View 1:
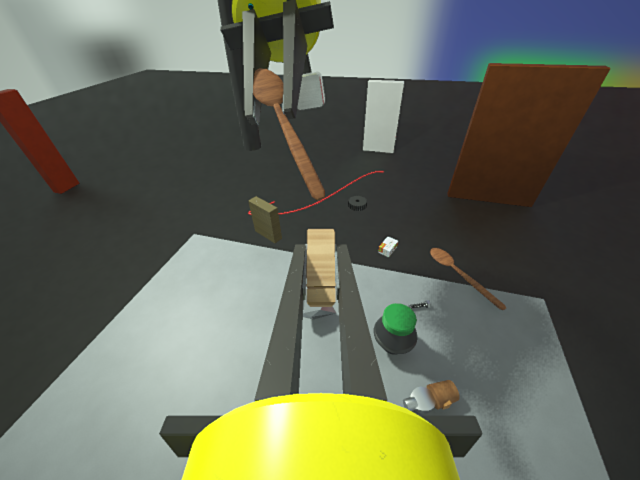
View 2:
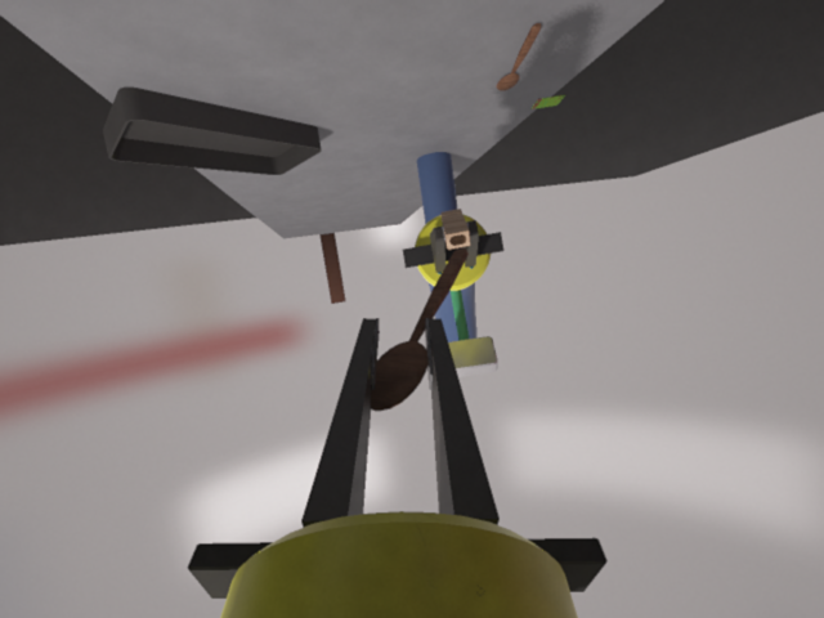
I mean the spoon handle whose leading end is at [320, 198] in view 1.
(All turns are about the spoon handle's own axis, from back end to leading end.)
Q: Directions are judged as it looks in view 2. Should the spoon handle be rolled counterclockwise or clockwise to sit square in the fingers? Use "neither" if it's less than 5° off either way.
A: Clockwise
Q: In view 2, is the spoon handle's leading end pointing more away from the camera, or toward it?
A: Away
